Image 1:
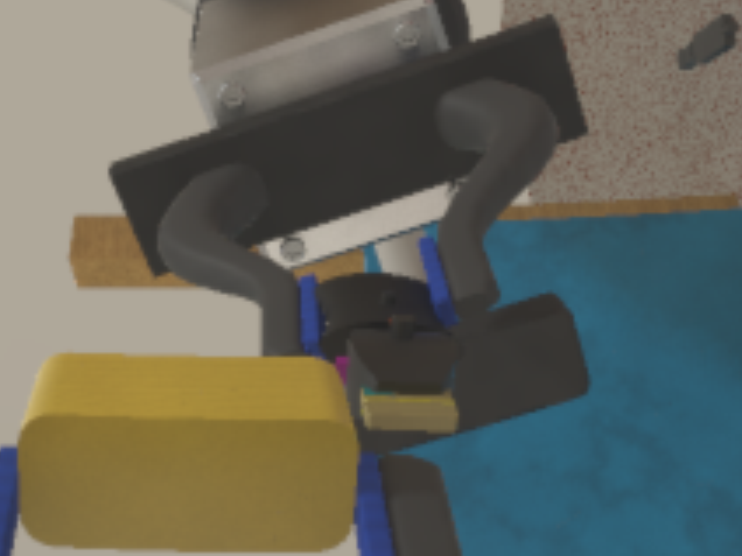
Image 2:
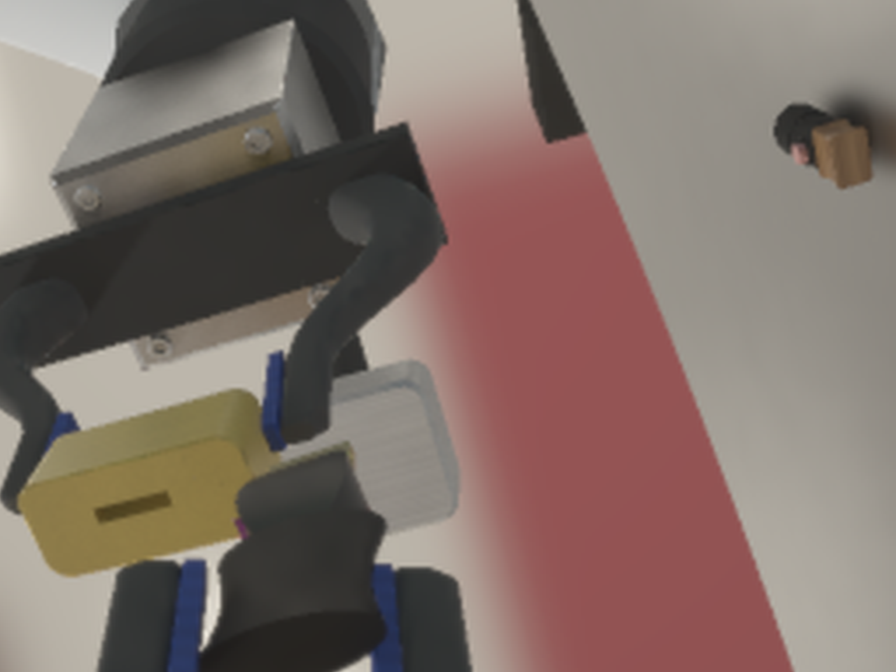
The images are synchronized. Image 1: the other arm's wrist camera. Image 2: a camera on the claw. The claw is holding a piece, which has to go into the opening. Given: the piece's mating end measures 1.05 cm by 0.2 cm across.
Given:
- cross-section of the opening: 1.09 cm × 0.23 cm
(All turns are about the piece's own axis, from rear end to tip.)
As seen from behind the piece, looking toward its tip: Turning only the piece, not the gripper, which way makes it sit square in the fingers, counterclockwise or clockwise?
clockwise
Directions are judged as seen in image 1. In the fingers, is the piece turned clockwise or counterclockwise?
clockwise
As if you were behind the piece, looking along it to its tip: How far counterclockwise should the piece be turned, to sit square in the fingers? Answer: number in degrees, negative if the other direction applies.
-24
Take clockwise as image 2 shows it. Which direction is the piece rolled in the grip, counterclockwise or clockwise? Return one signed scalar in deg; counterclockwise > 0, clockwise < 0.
24
